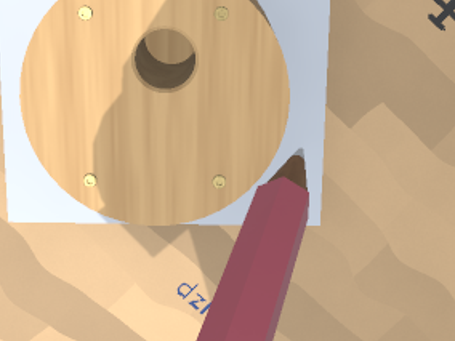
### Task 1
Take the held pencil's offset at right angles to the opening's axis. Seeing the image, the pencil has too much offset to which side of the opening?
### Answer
The right

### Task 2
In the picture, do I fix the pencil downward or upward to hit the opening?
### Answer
Fix it upward in the picture.

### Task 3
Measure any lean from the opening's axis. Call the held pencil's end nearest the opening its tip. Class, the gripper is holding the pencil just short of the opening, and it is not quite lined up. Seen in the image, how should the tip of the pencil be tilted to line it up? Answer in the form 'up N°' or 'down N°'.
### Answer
down 13.1°

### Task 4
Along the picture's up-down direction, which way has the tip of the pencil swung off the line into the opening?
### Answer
Upward

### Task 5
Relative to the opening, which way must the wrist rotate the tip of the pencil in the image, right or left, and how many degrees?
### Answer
Left, 14.0 degrees
